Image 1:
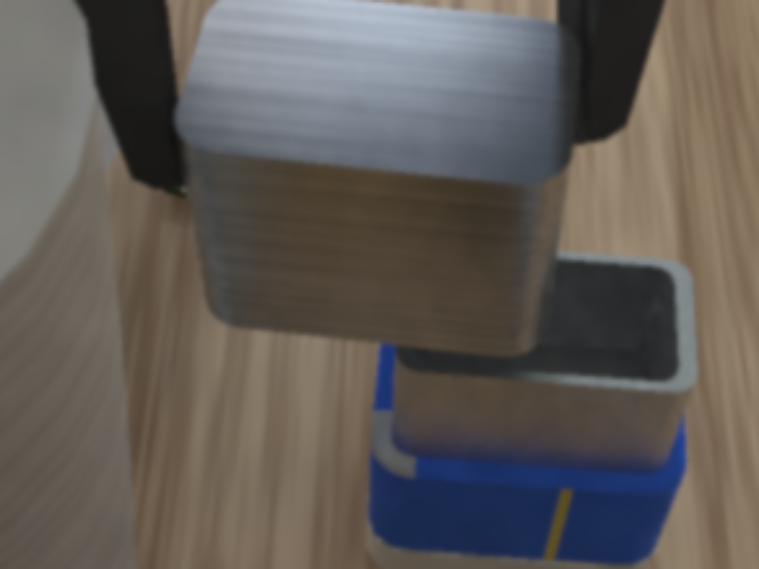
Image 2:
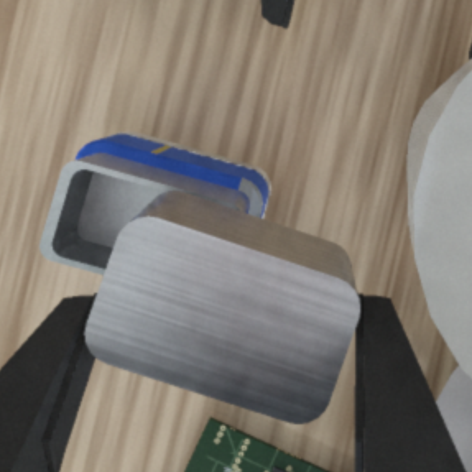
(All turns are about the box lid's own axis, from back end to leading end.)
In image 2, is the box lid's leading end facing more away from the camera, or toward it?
Away

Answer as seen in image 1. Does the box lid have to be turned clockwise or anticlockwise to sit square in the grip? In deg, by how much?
Anticlockwise, 19 degrees
